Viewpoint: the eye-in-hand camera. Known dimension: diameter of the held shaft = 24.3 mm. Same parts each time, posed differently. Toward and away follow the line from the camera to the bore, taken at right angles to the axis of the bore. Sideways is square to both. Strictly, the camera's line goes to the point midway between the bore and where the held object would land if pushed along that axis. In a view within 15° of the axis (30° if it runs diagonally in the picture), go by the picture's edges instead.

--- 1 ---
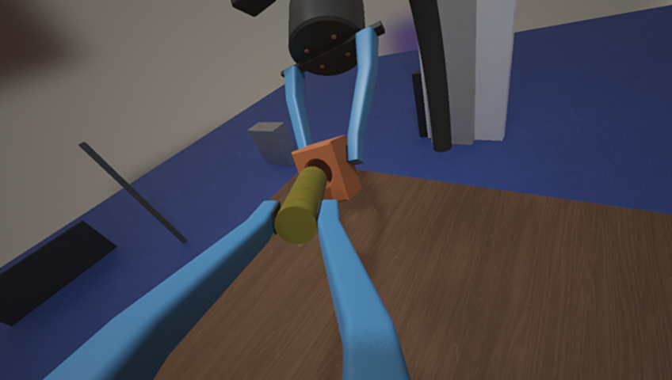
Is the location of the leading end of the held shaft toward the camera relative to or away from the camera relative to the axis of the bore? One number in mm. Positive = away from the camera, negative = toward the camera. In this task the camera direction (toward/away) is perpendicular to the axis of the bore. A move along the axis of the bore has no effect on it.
-1.6

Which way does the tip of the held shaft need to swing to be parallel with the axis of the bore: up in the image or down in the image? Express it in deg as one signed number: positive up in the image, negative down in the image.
-13
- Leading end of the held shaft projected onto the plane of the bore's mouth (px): (320, 175)
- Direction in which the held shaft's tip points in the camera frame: [0.04, -0.38, 0.93]

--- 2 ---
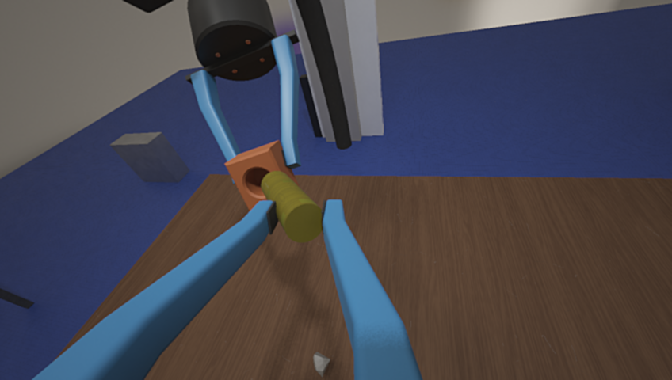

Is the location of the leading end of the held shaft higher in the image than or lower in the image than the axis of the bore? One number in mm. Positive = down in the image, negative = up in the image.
-2.0

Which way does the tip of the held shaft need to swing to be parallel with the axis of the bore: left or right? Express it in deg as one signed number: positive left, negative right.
-27
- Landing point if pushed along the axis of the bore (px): (279, 181)
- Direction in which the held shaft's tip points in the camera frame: [-0.42, -0.31, 0.85]

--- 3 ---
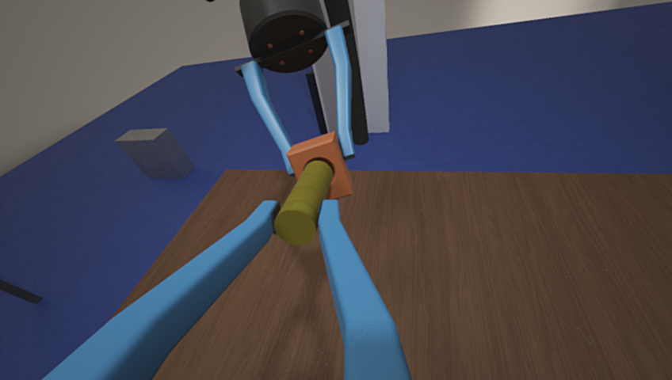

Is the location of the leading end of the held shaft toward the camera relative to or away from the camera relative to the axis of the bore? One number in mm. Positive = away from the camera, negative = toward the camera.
-2.3

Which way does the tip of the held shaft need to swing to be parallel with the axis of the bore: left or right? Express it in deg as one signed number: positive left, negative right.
3
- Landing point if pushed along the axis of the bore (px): (319, 170)
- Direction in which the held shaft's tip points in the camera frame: [0.12, -0.46, 0.88]

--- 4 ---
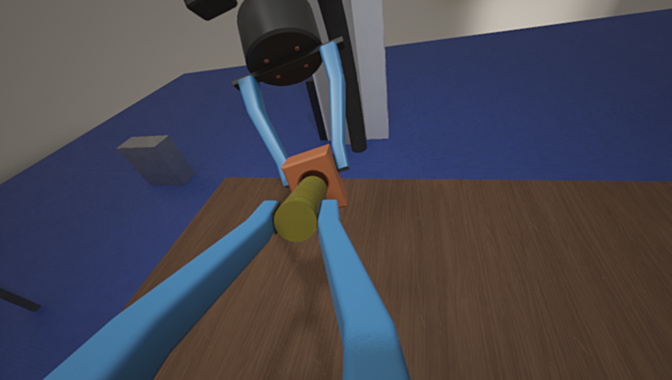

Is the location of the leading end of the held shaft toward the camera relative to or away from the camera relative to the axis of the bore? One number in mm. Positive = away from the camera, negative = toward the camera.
0.2

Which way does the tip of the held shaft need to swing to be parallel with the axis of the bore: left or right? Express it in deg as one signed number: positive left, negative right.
3
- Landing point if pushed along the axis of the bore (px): (314, 186)
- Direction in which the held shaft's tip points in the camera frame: [0.04, -0.24, 0.97]

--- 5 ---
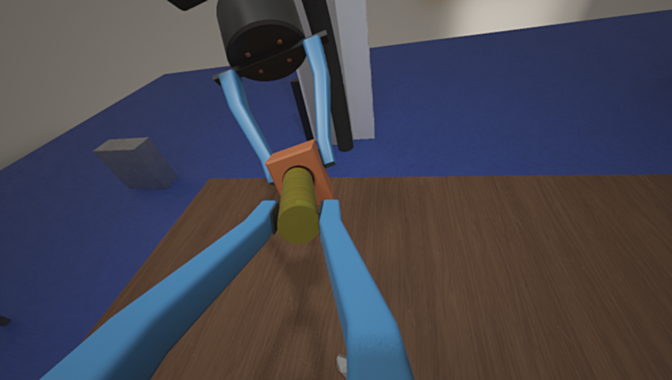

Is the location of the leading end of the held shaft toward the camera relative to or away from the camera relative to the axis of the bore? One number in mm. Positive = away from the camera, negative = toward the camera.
-1.6

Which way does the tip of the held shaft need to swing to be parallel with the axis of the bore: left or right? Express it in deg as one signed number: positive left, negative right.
-7
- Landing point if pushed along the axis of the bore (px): (298, 179)
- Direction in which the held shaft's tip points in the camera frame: [-0.15, -0.36, 0.92]

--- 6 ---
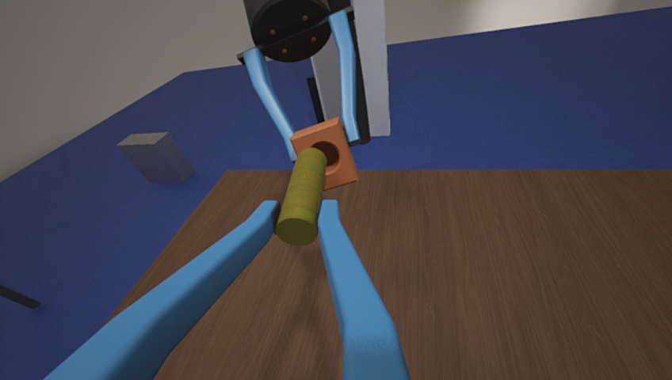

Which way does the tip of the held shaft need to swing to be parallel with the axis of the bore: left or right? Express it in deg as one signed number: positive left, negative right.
-7
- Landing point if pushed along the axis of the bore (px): (313, 157)
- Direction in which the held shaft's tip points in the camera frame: [0.04, -0.64, 0.77]

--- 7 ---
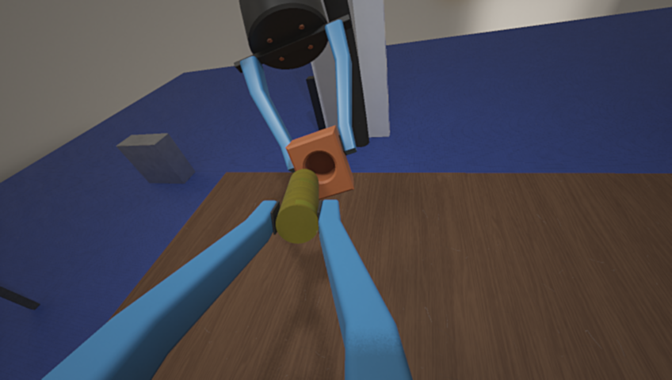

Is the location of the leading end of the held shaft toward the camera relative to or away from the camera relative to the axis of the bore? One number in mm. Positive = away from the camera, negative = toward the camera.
15.8

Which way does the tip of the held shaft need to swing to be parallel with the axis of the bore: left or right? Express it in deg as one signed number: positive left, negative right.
-5
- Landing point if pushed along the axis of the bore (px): (305, 180)
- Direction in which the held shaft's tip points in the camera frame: [-0.06, -0.34, 0.94]

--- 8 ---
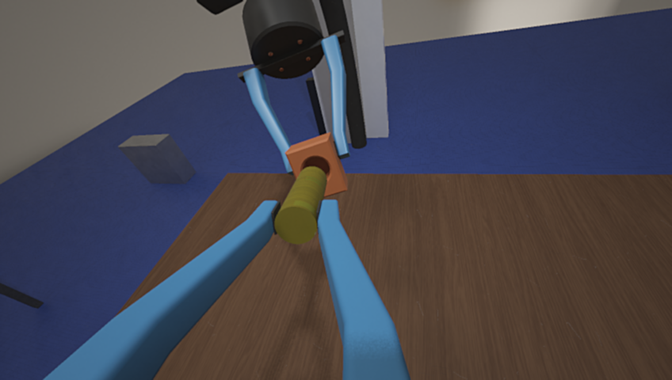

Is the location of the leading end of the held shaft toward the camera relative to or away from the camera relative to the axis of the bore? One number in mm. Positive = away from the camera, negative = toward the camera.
0.0

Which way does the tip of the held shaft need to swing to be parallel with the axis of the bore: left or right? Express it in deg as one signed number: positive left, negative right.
0
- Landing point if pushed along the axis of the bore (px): (316, 170)
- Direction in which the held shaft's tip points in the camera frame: [0.04, -0.38, 0.93]
